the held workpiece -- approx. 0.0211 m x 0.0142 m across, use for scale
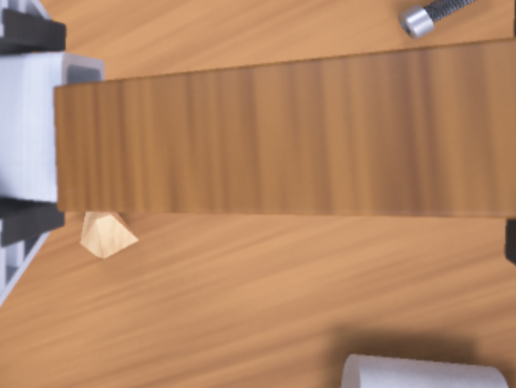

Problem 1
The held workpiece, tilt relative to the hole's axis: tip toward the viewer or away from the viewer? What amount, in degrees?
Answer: away, 2°
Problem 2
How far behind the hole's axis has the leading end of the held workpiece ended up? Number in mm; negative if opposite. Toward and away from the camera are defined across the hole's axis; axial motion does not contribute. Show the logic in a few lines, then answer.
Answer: Tip at [74, 147], hole at [84, 126]
Gap along the axis ≈ 1.2 mm
Pushed straight in, it lands at [68, 147]
Its miss has a component of 15.7 px toward the viewer
Scale that way ≈ 2.33 px/mm
Offset = 15.7 / 2.33 = 6.7 mm
Final answer: -6.7
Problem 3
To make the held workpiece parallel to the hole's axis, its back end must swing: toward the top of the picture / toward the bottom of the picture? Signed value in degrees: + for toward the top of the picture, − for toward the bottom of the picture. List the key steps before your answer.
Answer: Tip at [74, 147]
50 mm back along its center line: [399, 132]
If it were straight, that would be at [400, 160]
The difference has a component of 28.0 px toward the top of the picture
At about 7.33 px/mm, that's 28.0 / 7.33 = 3.8 mm
Its back end leans asin(3.8 / 50) = 4° that way, so its tip points toward the bottom of the picture
Final answer: -4
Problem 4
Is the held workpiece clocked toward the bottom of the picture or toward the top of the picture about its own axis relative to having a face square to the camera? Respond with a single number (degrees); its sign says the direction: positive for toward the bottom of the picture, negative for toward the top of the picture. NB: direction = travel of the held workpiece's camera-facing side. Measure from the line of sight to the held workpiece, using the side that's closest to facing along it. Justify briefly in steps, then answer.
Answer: Across its tip, its midline runs from [71, 88] to [76, 207]
Square to the camera, that would run from [71, 88] to [76, 207]
So it's rolled about 0°
Final answer: 0
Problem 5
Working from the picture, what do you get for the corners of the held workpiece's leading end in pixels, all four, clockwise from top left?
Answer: [51, 85], [89, 91], [93, 203], [56, 212]
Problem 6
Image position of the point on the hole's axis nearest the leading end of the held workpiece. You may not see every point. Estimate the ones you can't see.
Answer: [90, 126]
